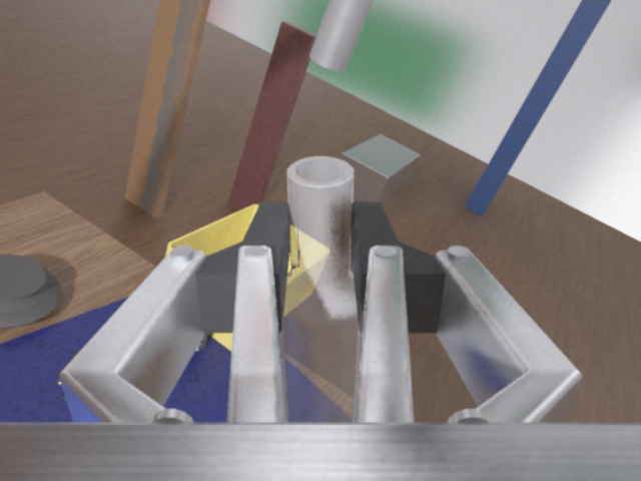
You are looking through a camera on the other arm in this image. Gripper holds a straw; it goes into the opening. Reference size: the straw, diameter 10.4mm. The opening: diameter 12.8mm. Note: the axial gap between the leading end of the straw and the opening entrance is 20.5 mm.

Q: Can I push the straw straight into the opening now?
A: Not yet. Tilt the straw's tail end 21 degrees to the left and 2 degrees further from the camera, pivoting on its tip. Shift the straw 1.7 mm to the left and 23.6 mm nearer to the camera. Then push it straight in.
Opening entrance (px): [320, 170]
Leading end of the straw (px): [327, 62]
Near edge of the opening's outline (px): [320, 182]
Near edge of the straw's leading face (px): [327, 68]
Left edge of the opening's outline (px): [295, 170]
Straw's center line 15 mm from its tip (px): [348, 7]
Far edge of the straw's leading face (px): [327, 56]
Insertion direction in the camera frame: [0.00, 0.82, 0.57]
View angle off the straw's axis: 73 degrees
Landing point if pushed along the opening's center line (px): [327, 133]
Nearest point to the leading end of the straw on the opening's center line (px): [320, 91]
